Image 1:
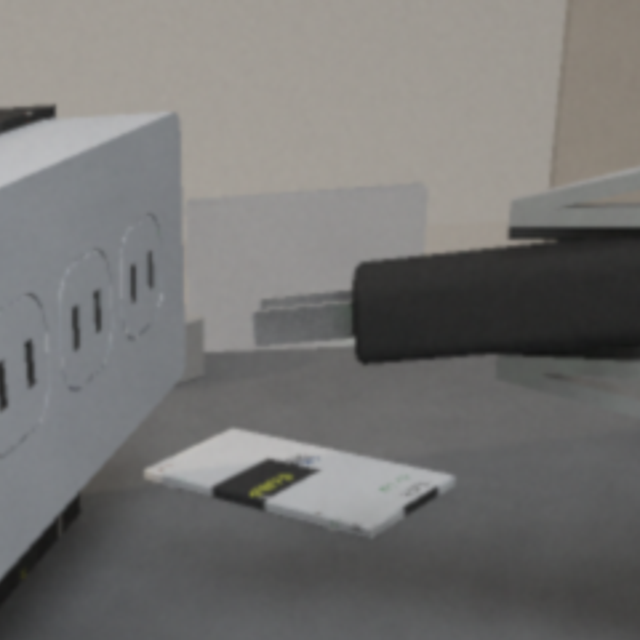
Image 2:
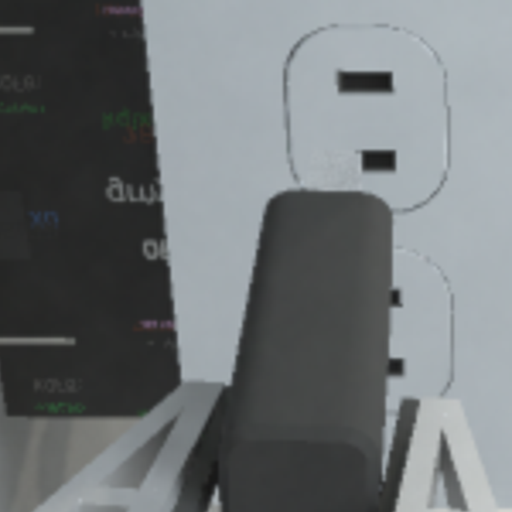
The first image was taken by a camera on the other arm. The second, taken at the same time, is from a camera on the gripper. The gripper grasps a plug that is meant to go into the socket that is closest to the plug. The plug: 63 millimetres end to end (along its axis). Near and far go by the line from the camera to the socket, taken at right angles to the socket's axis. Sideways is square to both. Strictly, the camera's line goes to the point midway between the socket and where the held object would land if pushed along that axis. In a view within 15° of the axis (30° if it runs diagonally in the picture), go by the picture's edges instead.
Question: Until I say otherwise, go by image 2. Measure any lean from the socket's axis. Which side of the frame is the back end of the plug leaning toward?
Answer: Right

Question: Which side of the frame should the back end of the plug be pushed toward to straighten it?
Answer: Left

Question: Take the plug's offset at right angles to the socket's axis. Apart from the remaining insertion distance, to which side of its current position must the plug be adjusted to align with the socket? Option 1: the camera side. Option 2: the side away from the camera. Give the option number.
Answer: 2

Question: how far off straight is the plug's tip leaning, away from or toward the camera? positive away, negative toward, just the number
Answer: -5°

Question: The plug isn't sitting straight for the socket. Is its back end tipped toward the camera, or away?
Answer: Away

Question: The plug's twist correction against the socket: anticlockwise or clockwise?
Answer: The twist correction is anticlockwise.

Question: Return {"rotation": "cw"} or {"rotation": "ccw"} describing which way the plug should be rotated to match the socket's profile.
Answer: {"rotation": "ccw"}
